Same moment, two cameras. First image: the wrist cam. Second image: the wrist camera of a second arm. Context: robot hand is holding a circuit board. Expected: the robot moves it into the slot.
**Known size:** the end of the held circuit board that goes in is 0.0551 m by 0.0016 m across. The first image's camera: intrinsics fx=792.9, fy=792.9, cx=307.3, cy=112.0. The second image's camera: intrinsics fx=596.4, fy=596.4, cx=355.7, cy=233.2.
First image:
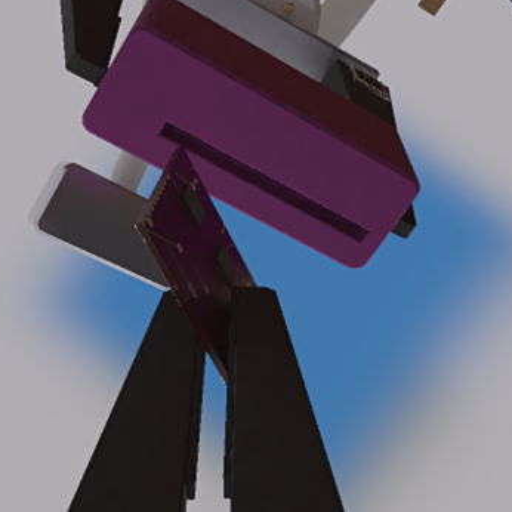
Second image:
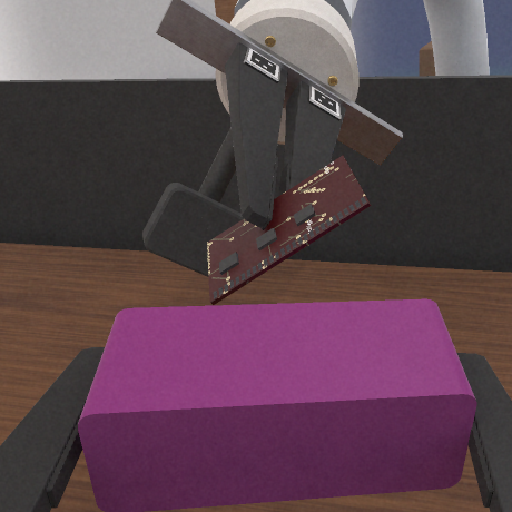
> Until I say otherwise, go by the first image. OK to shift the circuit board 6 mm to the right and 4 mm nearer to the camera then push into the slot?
No. Swing the circuit board's rear end 5 deg to the right and 3 deg further from the camera, pivoting on its leading end. Roll it 33 deg anticlockwise, as seen from its rear end. Then make that move, and guide it straight in.
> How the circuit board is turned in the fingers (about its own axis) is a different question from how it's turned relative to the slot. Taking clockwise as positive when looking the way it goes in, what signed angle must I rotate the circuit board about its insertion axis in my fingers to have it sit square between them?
26°
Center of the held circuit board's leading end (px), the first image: (239, 259)
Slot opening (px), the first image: (267, 184)
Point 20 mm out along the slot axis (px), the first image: (269, 225)
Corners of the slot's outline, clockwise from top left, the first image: (166, 121), (369, 231), (361, 242), (158, 134)
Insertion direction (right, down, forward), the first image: [-0.06, -0.36, 0.93]
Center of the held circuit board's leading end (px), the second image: (289, 254)
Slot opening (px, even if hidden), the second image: (306, 332)
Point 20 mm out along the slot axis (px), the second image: (303, 287)
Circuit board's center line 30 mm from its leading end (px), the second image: (277, 207)
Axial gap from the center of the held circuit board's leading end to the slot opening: 28 mm
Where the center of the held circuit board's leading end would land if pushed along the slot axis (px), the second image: (293, 312)
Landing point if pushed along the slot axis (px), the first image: (241, 198)
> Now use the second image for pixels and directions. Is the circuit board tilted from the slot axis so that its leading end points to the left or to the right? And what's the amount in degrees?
Right, 6 deg
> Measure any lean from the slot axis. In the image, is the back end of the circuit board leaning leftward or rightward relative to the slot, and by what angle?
Leftward, 6°
